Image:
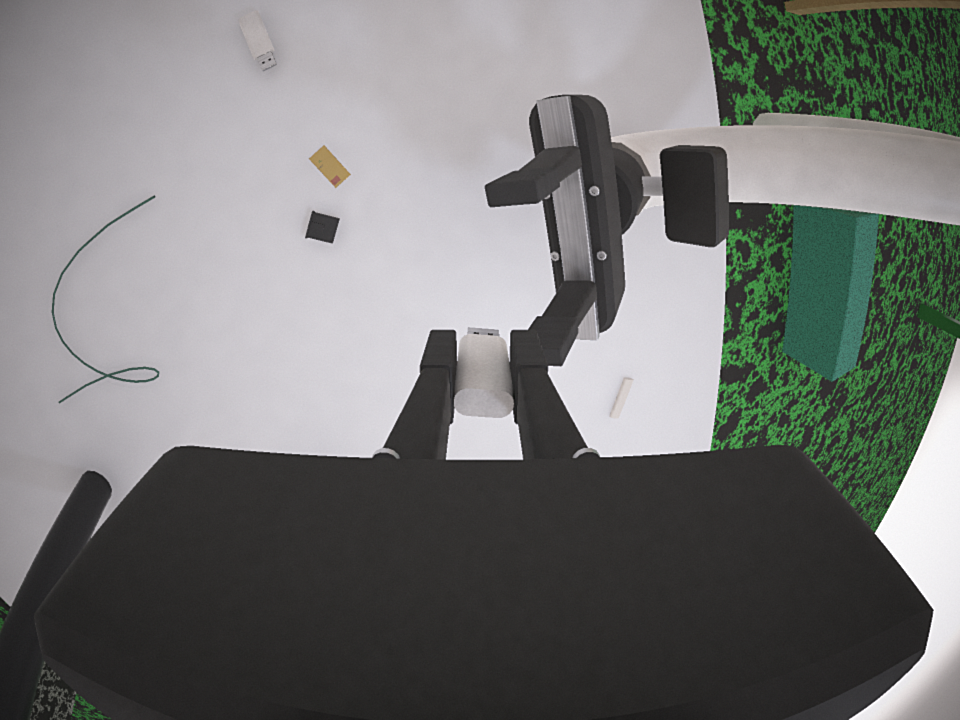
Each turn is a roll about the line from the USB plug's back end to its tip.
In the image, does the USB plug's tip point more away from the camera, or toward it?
away
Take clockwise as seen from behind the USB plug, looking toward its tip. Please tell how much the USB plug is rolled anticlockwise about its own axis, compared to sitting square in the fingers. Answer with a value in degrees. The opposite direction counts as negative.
-5
